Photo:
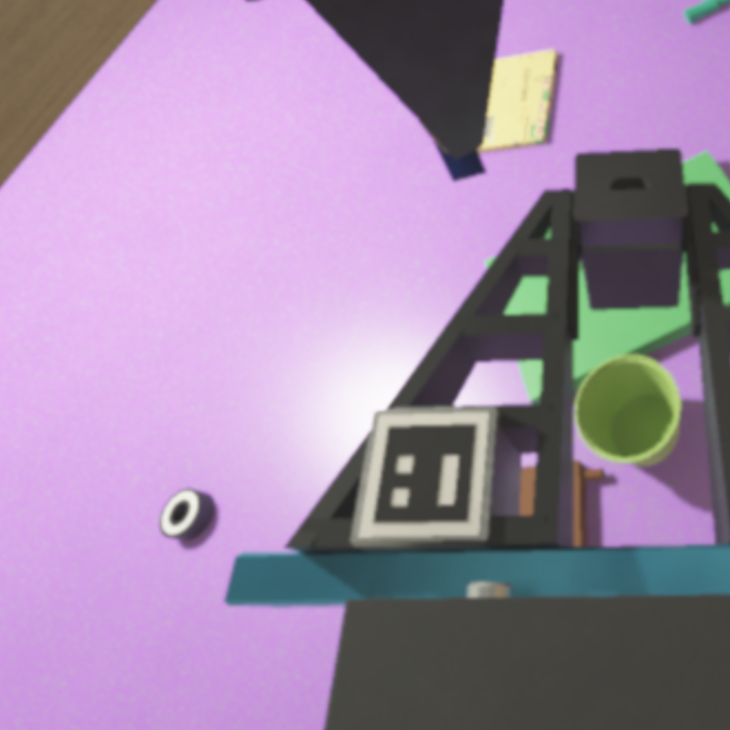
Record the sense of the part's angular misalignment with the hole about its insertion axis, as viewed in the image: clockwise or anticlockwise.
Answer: anticlockwise
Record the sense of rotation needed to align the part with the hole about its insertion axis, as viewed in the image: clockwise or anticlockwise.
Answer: clockwise
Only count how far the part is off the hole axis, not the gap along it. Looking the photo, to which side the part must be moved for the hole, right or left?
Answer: Right
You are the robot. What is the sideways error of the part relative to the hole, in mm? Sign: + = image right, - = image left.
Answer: -24.8 mm
